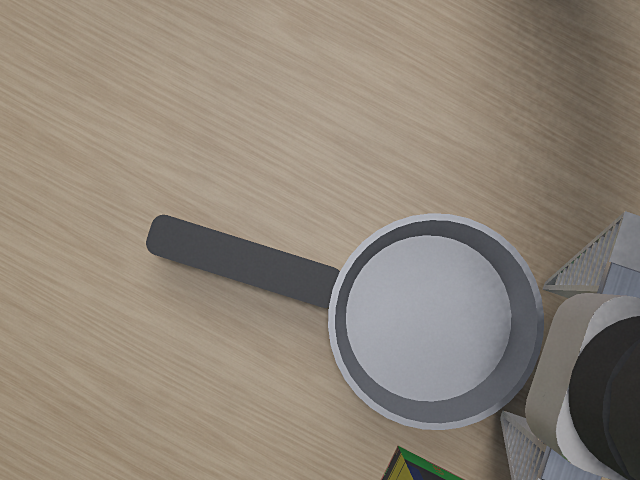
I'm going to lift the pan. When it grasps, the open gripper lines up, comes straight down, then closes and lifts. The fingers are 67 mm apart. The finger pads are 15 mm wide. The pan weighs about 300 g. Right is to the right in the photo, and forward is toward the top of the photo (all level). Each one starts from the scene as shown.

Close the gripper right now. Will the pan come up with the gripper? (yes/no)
no

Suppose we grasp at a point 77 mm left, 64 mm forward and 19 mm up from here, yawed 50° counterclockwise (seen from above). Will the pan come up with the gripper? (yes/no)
no
